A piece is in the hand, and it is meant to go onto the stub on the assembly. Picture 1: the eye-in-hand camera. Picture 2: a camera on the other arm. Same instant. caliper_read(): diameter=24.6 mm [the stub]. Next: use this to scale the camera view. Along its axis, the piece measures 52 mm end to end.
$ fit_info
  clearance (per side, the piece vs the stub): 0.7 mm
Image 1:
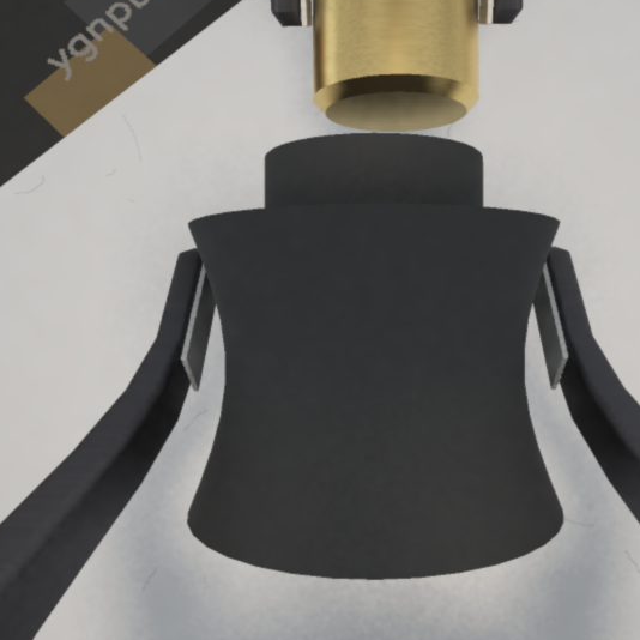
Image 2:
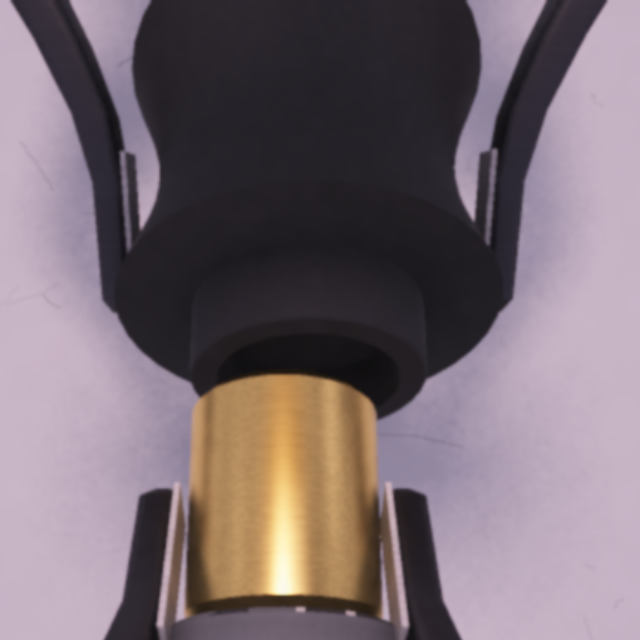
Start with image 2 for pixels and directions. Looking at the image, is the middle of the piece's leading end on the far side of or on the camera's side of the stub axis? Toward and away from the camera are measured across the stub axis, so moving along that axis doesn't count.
far side
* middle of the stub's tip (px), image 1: (395, 114)
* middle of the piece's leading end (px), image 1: (373, 159)
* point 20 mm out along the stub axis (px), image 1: (396, 248)
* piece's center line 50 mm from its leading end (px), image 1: (375, 485)
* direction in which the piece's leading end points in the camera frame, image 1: [-0.01, -1.00, 0.03]
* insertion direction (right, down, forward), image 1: [-0.01, -1.00, 0.03]
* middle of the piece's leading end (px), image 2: (308, 383)
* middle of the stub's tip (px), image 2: (284, 407)
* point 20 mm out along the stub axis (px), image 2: (284, 280)
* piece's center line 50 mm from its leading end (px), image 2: (305, 104)
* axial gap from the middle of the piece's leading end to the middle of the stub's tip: 5.9 mm
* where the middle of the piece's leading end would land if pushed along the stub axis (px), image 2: (308, 421)
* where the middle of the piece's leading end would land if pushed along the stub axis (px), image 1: (373, 121)

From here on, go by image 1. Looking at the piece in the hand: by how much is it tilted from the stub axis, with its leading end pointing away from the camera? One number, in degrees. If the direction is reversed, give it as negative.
0

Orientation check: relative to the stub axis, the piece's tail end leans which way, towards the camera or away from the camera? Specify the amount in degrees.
0°
